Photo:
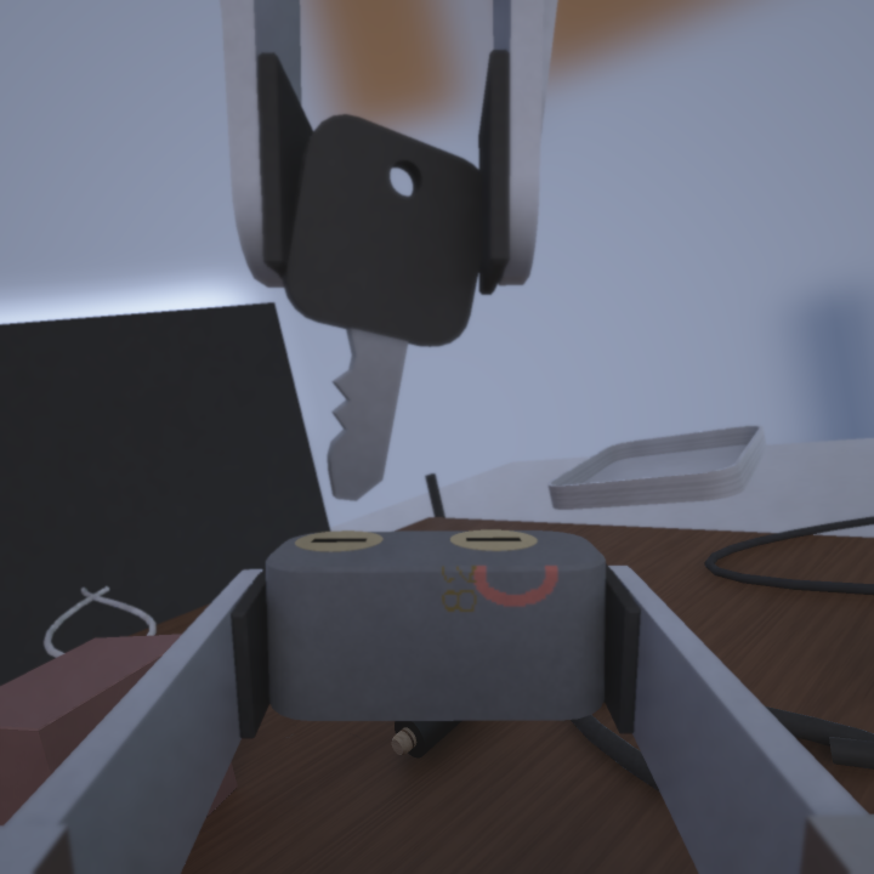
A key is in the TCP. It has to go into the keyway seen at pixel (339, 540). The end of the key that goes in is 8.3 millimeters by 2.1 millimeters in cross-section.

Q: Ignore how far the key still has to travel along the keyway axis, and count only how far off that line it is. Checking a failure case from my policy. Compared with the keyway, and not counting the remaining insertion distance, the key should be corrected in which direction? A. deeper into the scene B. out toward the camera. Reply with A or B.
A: A
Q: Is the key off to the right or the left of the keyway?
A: It's off to the right.
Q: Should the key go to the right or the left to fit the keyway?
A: It should go to the left.
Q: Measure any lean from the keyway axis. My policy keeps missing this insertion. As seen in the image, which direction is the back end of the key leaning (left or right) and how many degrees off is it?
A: Right, 11.0 degrees
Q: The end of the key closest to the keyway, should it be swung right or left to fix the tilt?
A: It should be swung right.
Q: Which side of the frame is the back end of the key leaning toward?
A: Right
